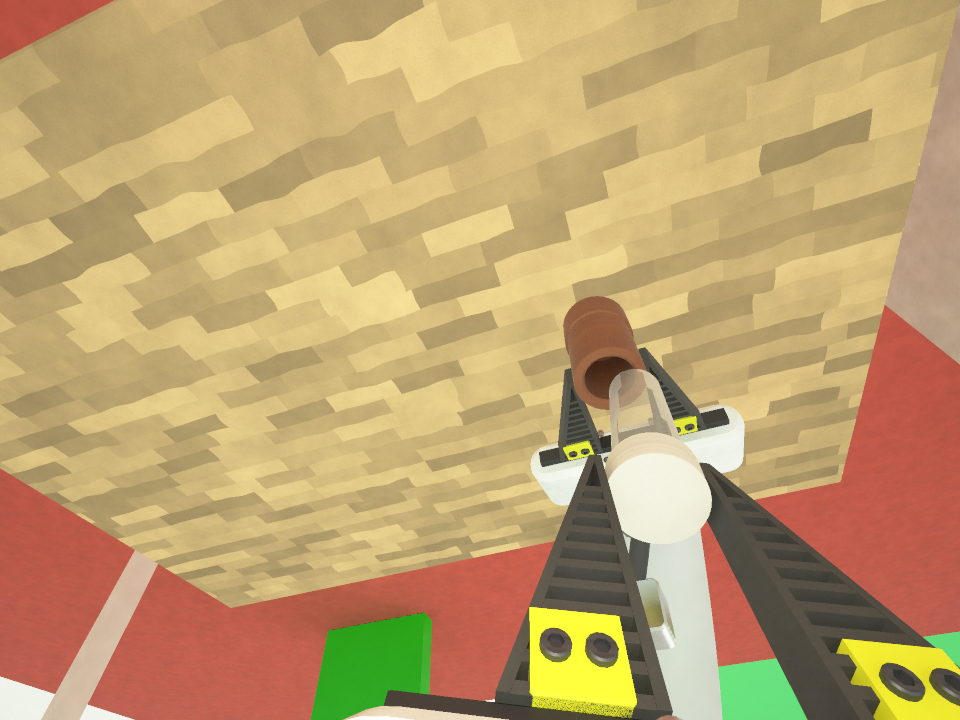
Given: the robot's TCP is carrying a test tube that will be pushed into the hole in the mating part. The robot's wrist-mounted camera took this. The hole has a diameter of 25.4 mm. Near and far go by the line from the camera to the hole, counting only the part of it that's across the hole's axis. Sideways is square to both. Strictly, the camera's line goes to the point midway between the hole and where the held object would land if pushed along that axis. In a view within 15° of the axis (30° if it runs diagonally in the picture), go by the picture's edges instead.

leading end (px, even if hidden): (634,392)
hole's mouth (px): (610,379)
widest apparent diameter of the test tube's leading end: 47 px
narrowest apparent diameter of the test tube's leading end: 42 px
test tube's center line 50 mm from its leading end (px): (643,432)
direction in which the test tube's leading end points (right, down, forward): [0.24, -0.24, 0.94]
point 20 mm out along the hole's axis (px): (616,401)
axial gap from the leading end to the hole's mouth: 15 mm
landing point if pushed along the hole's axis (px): (629,376)
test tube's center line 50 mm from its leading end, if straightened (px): (659,460)
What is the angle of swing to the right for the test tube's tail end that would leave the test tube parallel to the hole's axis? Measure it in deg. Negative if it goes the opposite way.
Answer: +3
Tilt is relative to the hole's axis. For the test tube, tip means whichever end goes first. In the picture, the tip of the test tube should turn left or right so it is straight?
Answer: left
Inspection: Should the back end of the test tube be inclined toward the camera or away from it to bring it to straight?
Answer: The back end should be inclined 15° away from the camera.
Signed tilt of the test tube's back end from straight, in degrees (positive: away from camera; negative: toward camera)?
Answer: -15°
